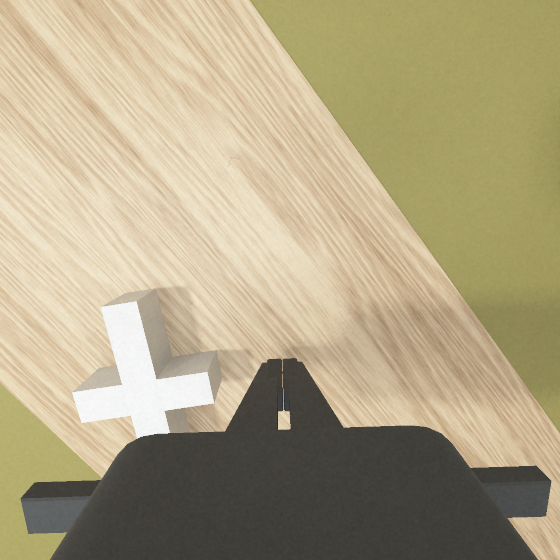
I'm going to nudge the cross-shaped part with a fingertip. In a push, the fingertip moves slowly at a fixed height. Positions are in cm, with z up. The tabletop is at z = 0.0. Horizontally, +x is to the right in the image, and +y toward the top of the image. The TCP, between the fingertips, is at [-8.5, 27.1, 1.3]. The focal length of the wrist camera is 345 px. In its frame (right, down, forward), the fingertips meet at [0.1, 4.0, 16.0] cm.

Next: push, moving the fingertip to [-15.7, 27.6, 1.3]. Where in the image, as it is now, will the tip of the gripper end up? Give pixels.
[124, 356]

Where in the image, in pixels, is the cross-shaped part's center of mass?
[152, 384]

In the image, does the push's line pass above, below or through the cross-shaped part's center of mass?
Above it

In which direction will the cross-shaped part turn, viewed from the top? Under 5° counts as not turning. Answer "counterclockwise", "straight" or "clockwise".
counterclockwise

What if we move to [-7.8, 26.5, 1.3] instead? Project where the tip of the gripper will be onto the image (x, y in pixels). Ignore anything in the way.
[297, 377]

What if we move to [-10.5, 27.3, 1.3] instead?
[240, 362]
